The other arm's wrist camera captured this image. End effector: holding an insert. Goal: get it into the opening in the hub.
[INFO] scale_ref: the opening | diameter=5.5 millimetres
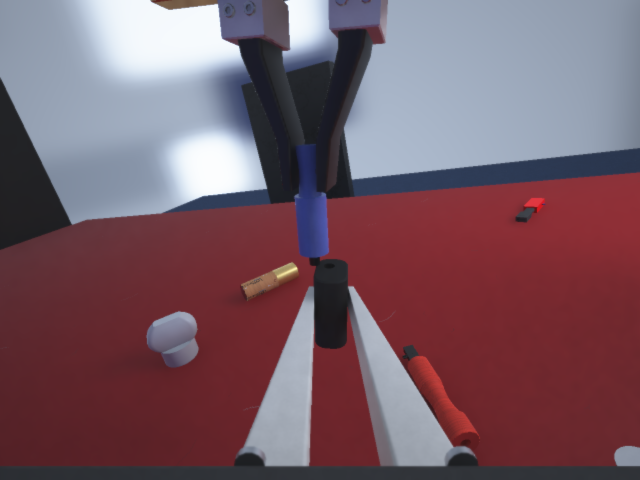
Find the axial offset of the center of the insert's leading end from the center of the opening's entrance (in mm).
0.3
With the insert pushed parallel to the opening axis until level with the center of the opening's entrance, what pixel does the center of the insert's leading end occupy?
[314, 264]
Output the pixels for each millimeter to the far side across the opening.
0.9
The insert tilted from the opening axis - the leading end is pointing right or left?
right
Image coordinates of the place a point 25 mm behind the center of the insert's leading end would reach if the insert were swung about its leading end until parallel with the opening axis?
[313, 213]
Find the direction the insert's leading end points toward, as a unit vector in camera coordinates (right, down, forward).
[0.06, 0.94, 0.33]
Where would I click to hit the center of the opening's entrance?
[329, 265]
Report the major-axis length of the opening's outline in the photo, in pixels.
12
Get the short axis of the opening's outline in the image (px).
5
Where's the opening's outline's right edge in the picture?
[334, 265]
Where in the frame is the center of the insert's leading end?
[314, 263]
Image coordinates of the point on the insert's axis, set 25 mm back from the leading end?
[311, 213]
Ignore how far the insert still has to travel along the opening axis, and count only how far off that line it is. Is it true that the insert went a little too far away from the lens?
Yes
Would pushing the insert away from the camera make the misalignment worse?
Yes
